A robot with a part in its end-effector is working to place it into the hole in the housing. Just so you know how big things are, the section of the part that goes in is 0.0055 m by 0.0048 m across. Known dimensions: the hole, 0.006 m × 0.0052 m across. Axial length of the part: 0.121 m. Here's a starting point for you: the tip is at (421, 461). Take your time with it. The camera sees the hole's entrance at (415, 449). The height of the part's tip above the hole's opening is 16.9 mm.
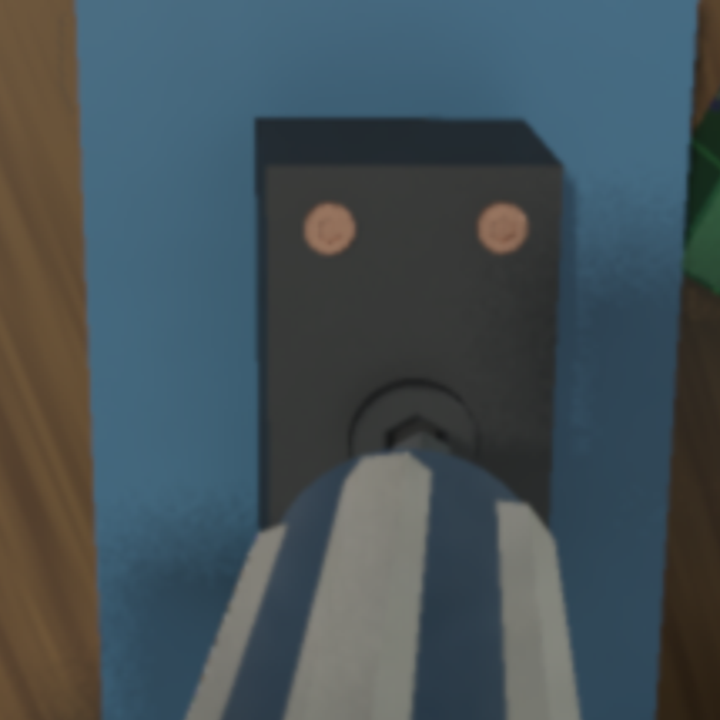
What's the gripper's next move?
Swing the part's tail end 4.9° right and 8.4° to the far side, pivoting on its tip. Move the part 4.3 mm to the far side. Then slide it straight in.
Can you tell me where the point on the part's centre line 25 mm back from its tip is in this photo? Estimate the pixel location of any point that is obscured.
(415, 526)
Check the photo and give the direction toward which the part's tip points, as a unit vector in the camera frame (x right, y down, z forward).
[0.01, -0.28, 0.96]
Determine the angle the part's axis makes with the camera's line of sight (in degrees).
11.2
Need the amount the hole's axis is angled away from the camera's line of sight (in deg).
18.2
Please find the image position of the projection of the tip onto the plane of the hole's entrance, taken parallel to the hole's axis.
(402, 406)
